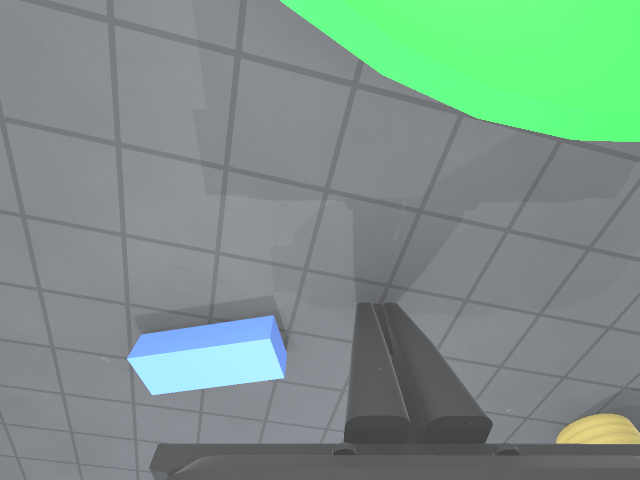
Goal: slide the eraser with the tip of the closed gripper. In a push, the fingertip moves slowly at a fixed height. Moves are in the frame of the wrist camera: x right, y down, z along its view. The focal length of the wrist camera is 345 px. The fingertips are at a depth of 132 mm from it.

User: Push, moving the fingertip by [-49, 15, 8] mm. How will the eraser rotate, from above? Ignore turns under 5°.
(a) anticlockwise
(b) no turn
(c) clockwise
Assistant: b
